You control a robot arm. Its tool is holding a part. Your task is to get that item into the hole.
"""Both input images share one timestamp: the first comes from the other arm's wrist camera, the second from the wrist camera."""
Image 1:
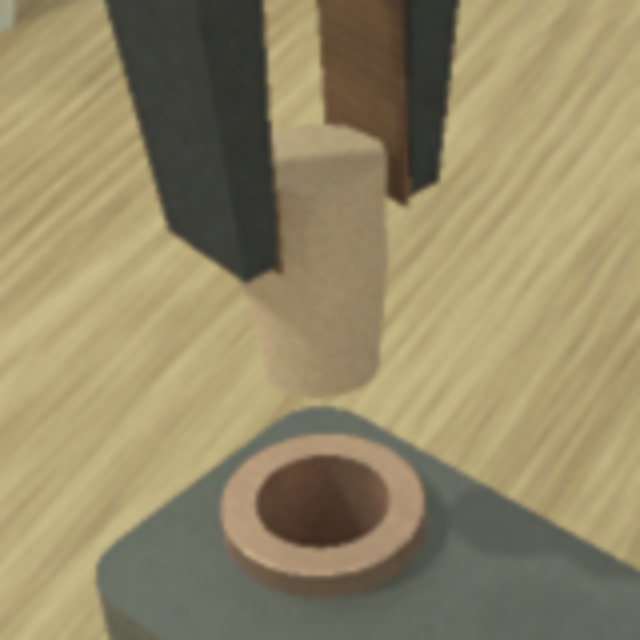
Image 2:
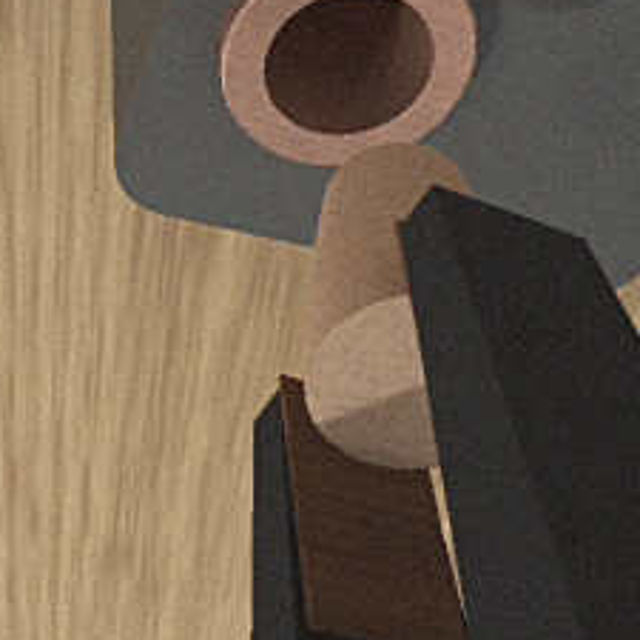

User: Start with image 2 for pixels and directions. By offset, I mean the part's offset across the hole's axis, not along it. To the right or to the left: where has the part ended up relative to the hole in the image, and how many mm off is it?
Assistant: To the right, 1.8 mm

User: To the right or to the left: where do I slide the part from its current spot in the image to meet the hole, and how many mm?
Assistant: To the left, 1.8 mm

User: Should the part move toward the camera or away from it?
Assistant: toward

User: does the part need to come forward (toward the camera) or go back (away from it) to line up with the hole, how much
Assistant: forward, 0.7 mm

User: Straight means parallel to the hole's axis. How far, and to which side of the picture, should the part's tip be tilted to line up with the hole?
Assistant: 3° to the left

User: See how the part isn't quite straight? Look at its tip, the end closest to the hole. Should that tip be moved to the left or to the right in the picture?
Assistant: Left

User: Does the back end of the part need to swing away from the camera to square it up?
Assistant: Yes

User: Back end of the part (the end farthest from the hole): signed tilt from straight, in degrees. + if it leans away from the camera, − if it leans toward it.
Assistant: -9°
